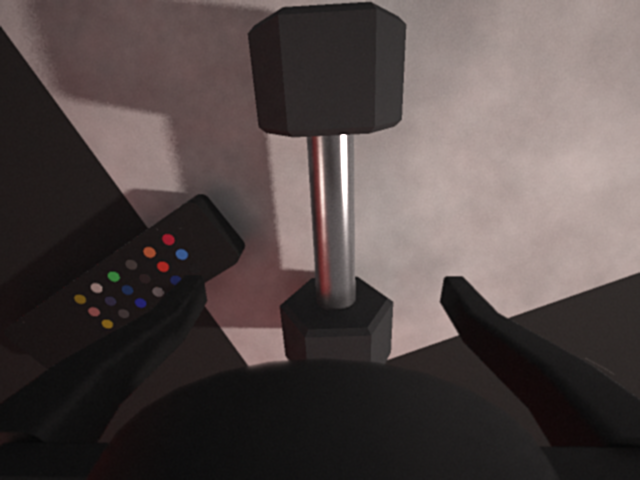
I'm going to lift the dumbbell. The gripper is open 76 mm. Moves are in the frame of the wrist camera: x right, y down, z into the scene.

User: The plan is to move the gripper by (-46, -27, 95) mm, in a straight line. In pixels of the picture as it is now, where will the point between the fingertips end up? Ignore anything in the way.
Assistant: (246, 222)

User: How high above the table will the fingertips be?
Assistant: 15 mm

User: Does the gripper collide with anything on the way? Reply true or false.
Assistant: true
